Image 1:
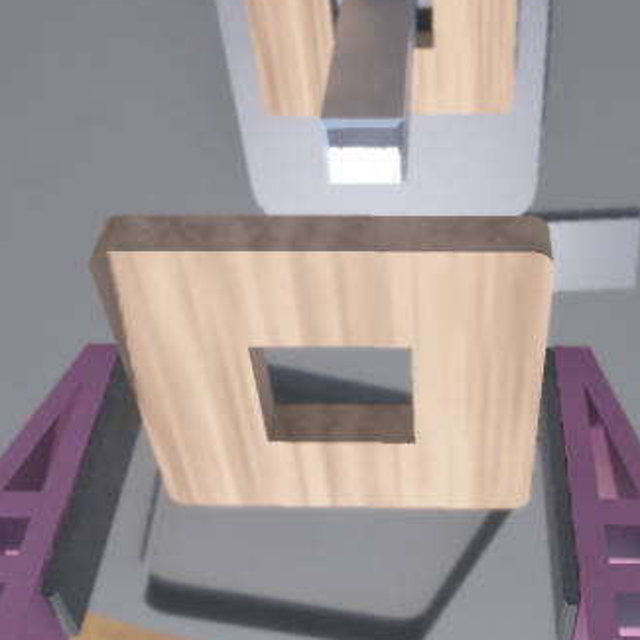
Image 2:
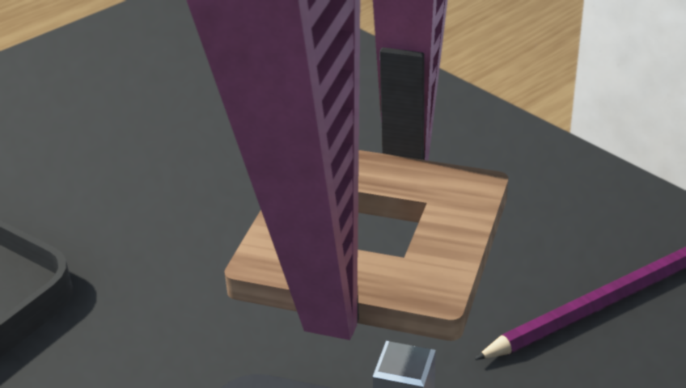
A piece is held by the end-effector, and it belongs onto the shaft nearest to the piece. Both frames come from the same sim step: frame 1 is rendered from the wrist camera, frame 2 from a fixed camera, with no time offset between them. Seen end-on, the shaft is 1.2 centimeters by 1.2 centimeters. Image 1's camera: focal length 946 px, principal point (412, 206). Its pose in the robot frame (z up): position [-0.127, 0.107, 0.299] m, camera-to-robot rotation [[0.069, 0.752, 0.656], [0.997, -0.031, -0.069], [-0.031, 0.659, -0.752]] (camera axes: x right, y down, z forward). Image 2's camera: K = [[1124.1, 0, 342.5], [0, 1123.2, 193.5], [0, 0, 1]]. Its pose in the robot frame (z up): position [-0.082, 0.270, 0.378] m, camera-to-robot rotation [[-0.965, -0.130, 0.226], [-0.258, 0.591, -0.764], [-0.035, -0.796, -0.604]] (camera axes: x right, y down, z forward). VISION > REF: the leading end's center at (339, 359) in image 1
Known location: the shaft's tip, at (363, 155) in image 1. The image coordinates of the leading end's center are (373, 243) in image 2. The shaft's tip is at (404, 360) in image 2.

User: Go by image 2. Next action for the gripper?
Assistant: Shift the piece 6.6 mm to the right and 3.2 mm toward the viewer. Then slide it straight on.

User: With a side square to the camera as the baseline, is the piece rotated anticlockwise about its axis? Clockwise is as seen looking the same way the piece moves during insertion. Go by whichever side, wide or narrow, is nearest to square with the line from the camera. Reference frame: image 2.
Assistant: No
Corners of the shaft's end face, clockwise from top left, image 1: (326, 128), (396, 127), (399, 181), (333, 182)
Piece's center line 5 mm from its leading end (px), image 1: (336, 390)
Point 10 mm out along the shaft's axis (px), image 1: (358, 199)
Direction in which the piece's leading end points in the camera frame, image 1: [0.03, -0.66, 0.75]
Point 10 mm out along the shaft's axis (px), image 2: (404, 329)
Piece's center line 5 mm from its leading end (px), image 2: (372, 225)
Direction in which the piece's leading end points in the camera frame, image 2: [0.04, 0.79, 0.61]
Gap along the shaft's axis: 32.6 mm
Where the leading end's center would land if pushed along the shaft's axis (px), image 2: (376, 350)
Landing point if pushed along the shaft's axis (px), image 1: (358, 192)

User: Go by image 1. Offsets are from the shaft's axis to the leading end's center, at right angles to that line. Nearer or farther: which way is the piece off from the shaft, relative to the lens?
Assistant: Farther

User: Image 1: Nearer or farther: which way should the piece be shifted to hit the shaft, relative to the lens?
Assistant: Nearer
